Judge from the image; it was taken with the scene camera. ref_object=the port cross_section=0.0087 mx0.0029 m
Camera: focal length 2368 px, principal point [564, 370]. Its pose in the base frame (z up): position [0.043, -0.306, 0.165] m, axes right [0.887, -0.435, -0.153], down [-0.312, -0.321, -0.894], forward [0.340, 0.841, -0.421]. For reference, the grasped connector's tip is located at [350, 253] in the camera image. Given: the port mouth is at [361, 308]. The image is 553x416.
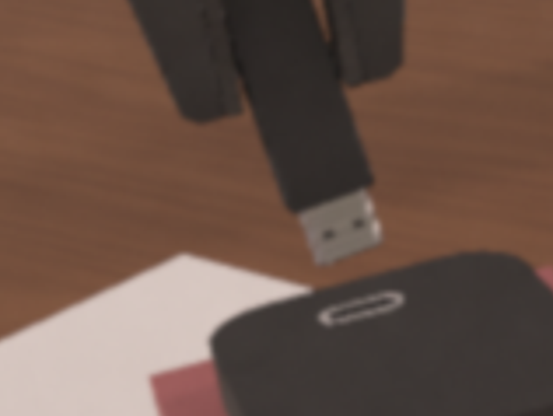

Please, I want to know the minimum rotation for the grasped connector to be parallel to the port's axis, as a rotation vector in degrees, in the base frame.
[11, 4, 0]
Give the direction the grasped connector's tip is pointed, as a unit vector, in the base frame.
[0.08, -0.18, -0.98]
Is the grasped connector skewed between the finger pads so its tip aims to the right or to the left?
right
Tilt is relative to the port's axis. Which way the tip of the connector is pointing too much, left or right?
It points too much to the right.
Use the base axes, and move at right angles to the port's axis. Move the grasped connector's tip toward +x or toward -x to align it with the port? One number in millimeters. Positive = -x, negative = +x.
-1.4
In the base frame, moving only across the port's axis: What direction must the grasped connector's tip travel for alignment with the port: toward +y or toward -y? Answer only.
+y
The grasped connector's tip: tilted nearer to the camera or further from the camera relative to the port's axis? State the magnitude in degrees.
nearer, 8.9°
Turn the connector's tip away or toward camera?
away
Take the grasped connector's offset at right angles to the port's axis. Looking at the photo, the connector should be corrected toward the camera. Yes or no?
No
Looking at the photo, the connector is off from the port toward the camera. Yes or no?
Yes
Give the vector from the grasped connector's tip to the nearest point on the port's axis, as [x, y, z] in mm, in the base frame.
[1.4, 4.8, 0.0]
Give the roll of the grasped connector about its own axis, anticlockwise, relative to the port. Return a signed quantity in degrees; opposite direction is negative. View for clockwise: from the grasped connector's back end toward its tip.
-0.8
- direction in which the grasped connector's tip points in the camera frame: [0.30, 0.91, 0.28]
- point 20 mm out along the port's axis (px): [329, 152]
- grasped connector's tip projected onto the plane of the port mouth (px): [365, 324]
